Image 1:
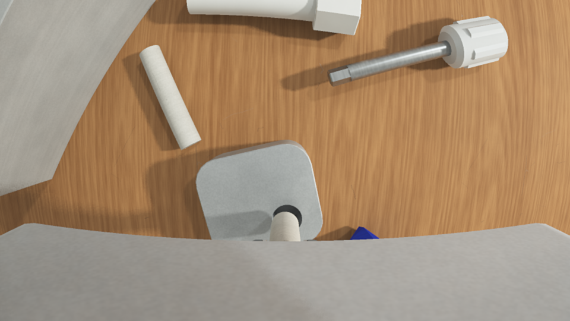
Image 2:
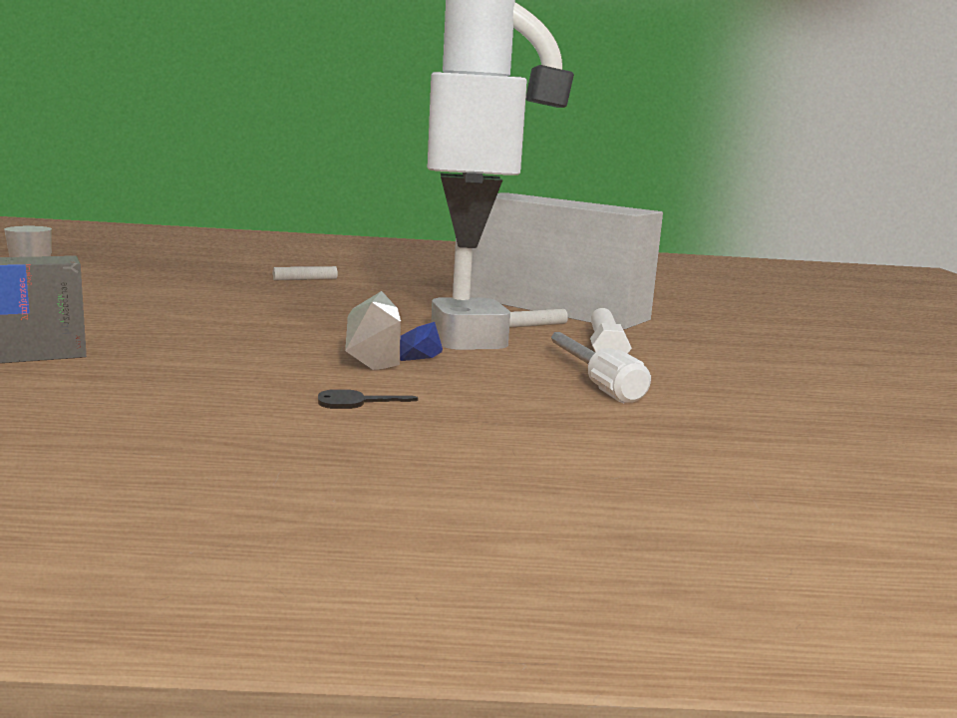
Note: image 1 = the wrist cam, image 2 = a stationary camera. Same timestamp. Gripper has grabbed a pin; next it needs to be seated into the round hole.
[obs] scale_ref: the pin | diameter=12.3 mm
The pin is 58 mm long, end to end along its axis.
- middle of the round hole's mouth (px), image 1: [287, 219]
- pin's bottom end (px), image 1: [284, 224]
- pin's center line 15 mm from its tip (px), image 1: [284, 237]
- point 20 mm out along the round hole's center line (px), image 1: [287, 234]
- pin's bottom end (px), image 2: [461, 298]
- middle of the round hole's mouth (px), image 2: [460, 309]
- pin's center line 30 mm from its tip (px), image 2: [463, 256]
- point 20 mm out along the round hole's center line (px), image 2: [461, 281]
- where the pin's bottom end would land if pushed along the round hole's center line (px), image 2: [460, 308]
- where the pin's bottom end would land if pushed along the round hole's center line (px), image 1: [284, 218]
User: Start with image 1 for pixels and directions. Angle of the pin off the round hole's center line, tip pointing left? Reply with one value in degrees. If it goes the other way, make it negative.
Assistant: 0.0
